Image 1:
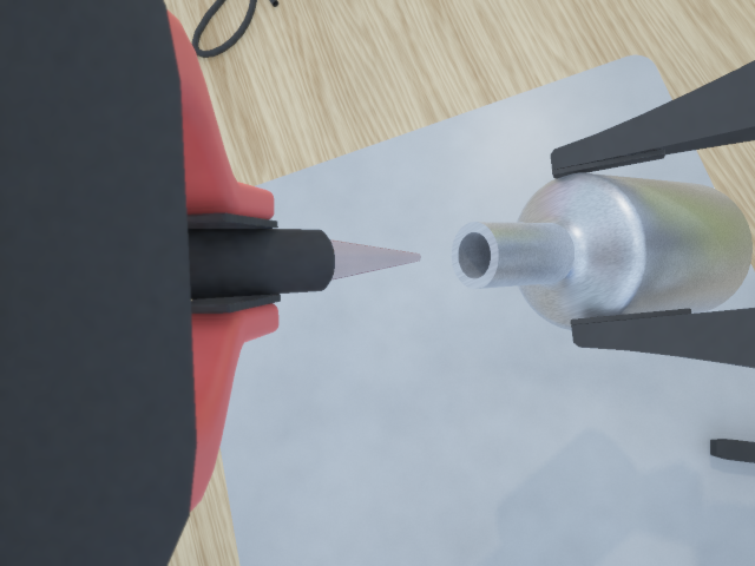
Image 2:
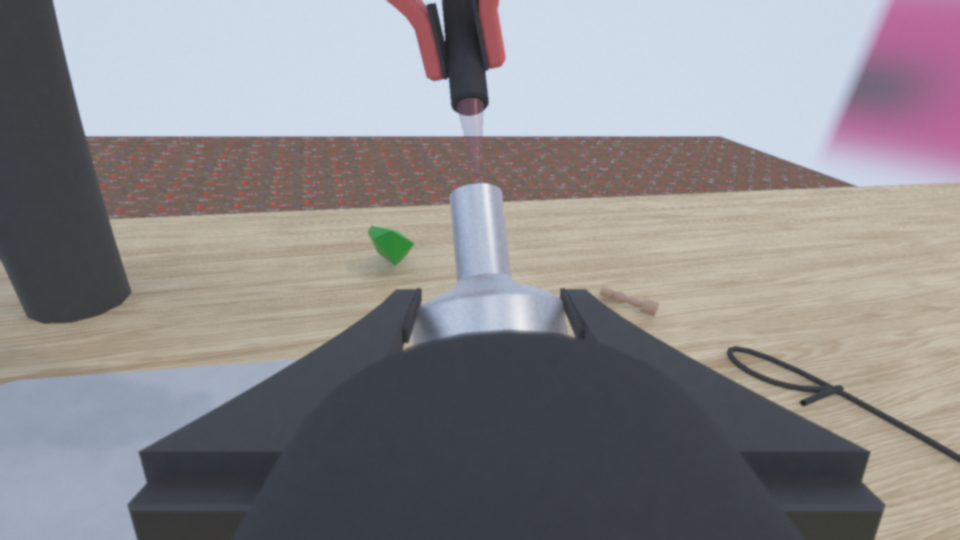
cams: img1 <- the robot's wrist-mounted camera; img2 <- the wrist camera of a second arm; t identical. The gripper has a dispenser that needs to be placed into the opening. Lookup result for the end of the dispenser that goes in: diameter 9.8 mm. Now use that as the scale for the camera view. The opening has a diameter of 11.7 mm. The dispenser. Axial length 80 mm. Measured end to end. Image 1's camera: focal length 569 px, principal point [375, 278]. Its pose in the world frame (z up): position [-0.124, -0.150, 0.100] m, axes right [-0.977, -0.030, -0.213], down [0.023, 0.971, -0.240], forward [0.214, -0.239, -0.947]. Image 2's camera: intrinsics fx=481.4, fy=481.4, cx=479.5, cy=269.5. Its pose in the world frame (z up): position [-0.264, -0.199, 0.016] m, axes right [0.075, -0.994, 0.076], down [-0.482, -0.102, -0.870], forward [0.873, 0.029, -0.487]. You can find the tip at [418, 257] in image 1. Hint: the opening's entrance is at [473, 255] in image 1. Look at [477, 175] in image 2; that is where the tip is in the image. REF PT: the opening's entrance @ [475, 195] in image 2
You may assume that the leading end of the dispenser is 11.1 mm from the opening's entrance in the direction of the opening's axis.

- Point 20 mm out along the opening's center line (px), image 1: [410, 257]
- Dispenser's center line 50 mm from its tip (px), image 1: [224, 263]
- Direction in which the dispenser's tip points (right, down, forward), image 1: [0.83, -0.04, 0.56]
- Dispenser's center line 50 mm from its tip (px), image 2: [464, 54]
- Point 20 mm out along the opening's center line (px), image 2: [470, 140]
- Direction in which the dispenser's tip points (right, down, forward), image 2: [0.09, 0.96, -0.27]
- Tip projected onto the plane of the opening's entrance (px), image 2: [480, 205]
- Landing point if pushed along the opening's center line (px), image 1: [452, 256]
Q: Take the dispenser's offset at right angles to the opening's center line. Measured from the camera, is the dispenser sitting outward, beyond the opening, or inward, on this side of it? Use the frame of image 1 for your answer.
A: Outward
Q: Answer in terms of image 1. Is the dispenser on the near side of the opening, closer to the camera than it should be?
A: No
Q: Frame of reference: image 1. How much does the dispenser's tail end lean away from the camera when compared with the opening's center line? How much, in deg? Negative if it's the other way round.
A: 0
